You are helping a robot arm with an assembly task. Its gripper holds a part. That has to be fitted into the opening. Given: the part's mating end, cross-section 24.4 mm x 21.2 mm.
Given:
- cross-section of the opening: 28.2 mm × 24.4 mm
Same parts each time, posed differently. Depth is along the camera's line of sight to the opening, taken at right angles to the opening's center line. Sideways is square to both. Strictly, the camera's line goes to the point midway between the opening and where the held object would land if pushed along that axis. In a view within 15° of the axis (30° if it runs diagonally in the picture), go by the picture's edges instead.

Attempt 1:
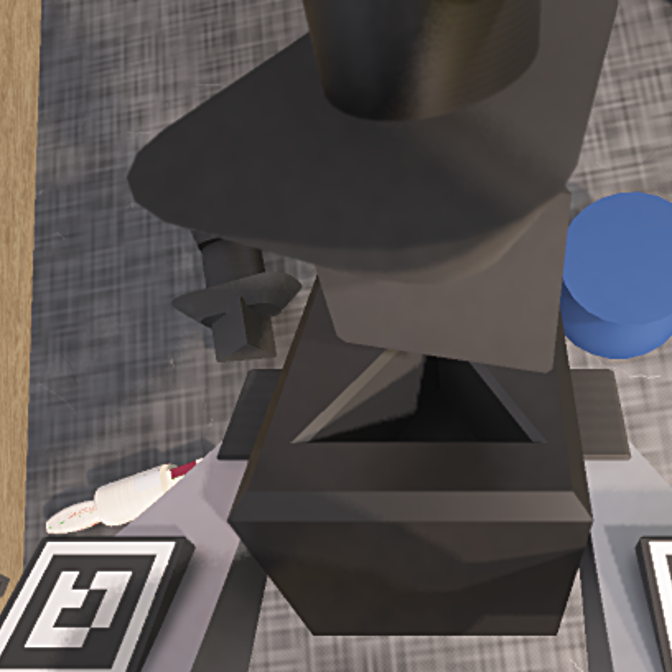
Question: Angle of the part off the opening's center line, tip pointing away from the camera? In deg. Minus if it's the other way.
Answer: 1
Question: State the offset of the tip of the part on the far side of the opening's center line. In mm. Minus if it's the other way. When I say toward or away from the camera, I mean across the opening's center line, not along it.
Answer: 0
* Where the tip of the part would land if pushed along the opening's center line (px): [461, 384]

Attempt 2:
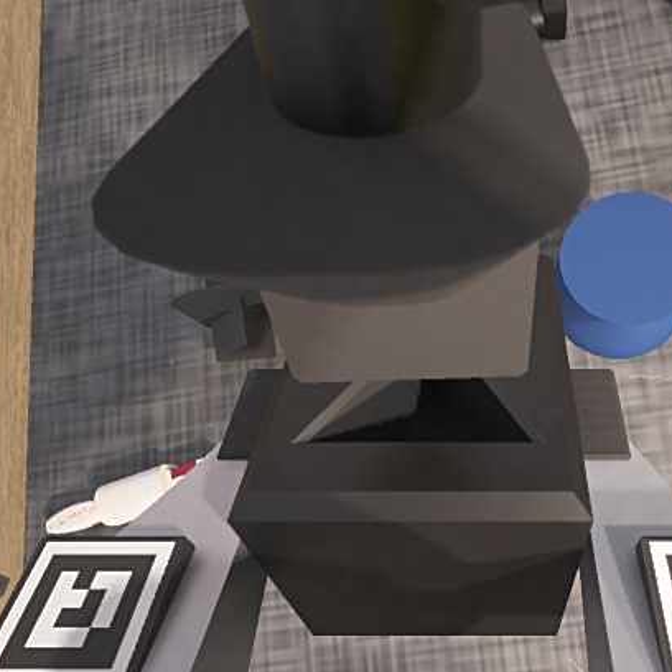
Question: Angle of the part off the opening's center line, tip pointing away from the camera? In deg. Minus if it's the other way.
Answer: 0
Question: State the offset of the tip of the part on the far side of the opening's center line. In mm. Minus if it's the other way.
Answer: -2
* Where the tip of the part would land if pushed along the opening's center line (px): [423, 401]

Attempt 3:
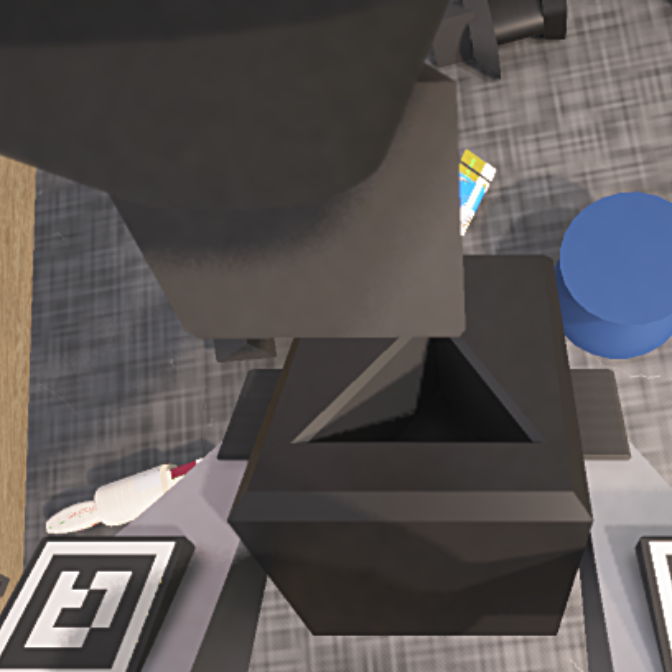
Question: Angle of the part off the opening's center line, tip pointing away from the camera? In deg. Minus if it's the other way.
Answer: 0
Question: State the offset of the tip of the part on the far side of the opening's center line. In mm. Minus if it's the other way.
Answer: -4
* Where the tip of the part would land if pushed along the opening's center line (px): [374, 421]

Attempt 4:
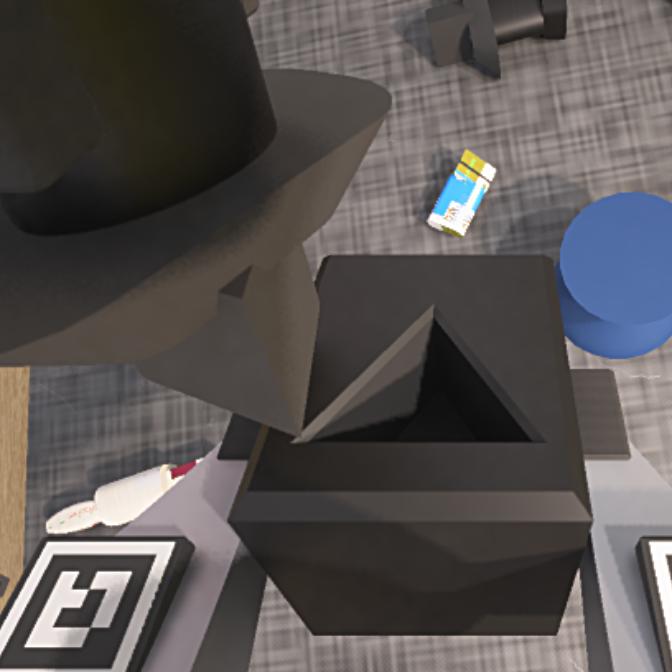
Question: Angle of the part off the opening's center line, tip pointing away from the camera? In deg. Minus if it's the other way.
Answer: 0
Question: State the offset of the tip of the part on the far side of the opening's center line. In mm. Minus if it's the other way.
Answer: 8
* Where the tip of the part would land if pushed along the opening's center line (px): [265, 387]

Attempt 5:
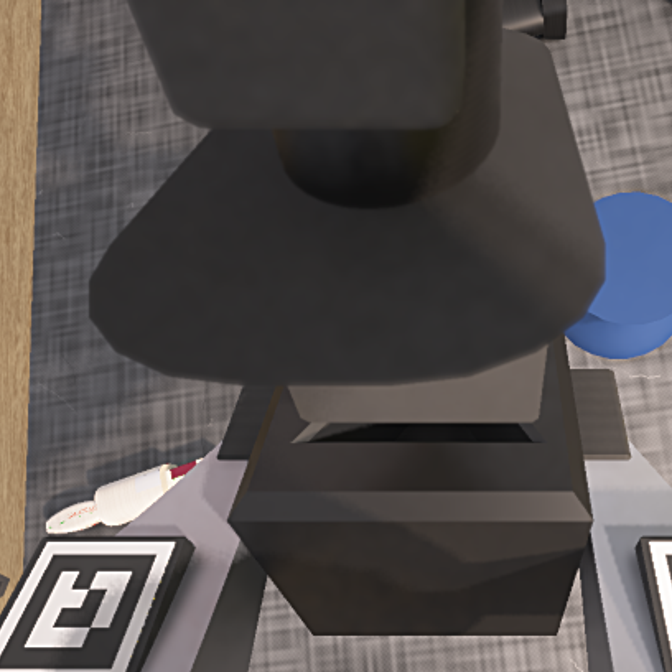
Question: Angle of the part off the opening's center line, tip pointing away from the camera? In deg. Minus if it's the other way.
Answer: 0
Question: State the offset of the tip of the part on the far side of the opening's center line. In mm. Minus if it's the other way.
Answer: -7
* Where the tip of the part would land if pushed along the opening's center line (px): [431, 426]

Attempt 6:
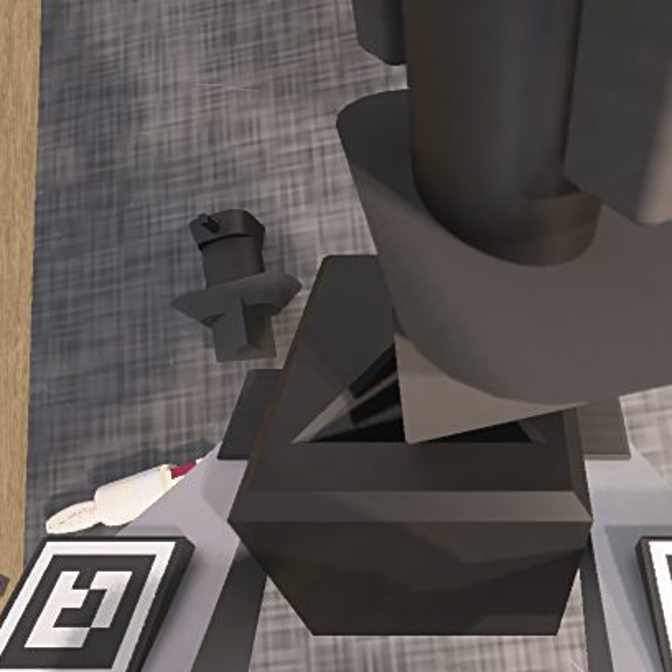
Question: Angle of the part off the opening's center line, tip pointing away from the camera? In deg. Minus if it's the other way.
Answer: 0
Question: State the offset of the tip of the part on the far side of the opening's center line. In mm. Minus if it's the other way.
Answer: -1
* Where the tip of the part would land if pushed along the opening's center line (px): [485, 389]

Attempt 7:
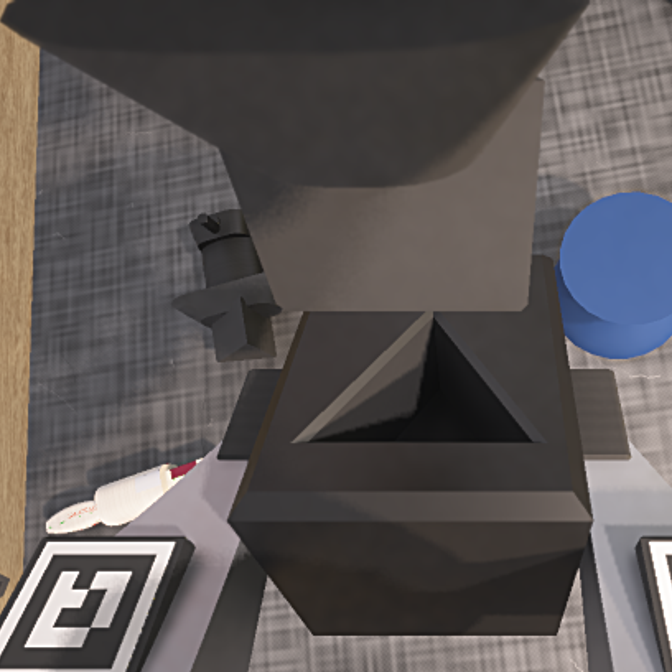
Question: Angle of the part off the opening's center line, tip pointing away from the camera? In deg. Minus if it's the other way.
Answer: 0
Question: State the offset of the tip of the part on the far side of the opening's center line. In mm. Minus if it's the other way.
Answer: 0
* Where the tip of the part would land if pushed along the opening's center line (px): [424, 388]
